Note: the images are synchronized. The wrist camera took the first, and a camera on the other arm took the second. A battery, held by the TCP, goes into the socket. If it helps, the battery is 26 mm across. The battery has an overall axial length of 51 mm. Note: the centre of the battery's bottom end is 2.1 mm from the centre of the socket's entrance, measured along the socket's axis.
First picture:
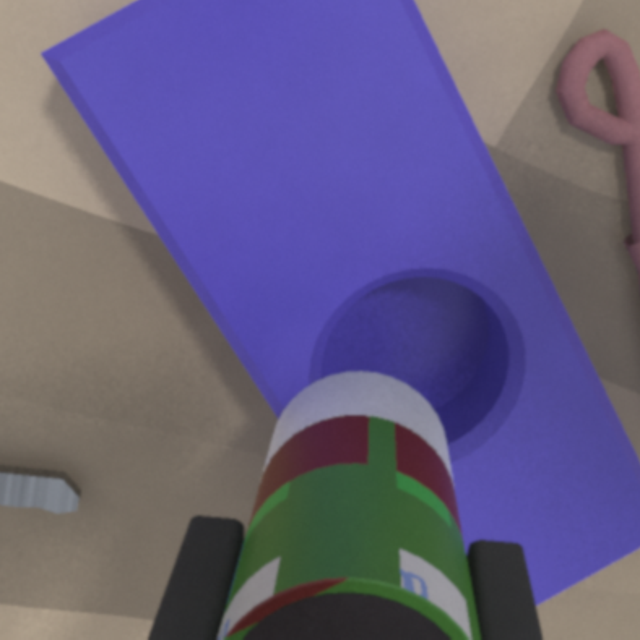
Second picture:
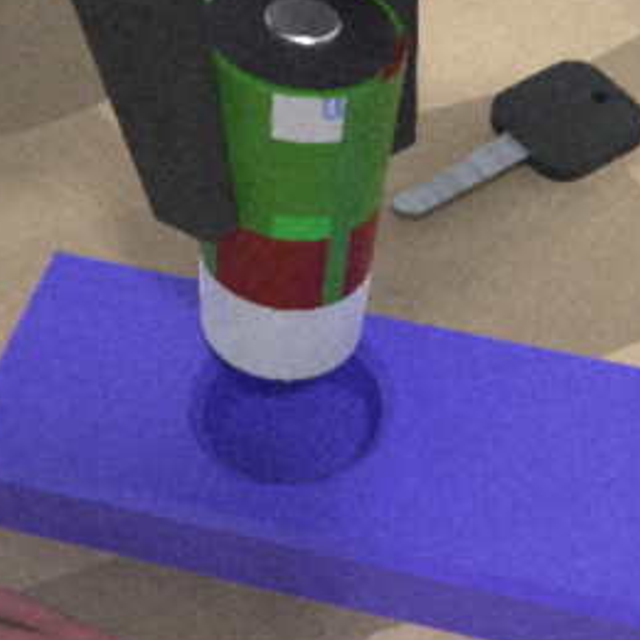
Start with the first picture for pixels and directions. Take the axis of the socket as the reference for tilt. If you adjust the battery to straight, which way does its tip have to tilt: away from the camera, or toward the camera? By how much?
Toward the camera, 7 degrees
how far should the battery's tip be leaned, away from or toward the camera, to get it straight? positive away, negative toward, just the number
-7°
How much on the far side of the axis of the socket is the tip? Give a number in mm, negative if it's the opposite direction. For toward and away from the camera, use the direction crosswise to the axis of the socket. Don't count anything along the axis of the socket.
7.9
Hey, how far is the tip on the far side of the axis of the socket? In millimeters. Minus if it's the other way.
7.9
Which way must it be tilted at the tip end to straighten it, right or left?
left
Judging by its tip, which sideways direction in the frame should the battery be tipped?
Left
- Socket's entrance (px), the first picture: (419, 373)
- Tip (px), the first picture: (359, 453)
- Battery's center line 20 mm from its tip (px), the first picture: (355, 526)
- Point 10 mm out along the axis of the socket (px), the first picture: (434, 404)
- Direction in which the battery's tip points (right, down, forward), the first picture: [0.00, -0.20, 0.98]
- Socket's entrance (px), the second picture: (291, 400)
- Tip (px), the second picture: (281, 319)
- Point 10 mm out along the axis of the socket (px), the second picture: (284, 360)
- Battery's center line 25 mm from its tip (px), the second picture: (290, 194)
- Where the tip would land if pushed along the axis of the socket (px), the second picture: (283, 328)
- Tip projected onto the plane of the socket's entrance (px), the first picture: (357, 445)
